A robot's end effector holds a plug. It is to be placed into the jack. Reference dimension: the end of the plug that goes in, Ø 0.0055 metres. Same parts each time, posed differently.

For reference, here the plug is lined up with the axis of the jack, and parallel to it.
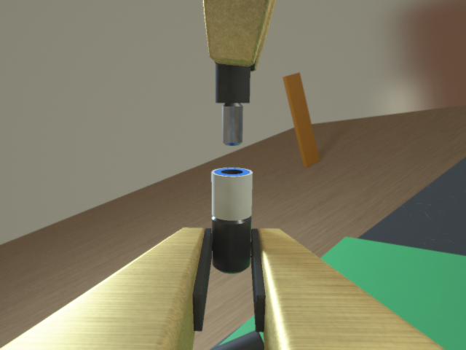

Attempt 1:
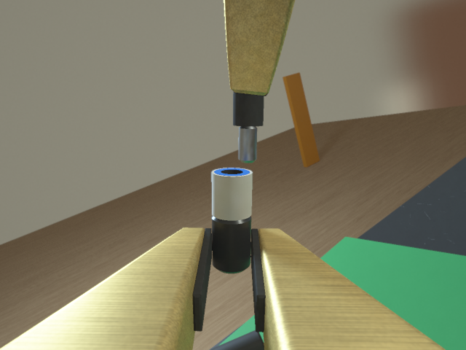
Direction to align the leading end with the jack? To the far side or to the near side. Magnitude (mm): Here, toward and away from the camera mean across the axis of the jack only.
near side, 10.3 mm
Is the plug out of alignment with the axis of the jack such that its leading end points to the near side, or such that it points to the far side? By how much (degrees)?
0.0 degrees
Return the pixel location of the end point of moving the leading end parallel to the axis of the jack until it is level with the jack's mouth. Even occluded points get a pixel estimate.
[247, 164]
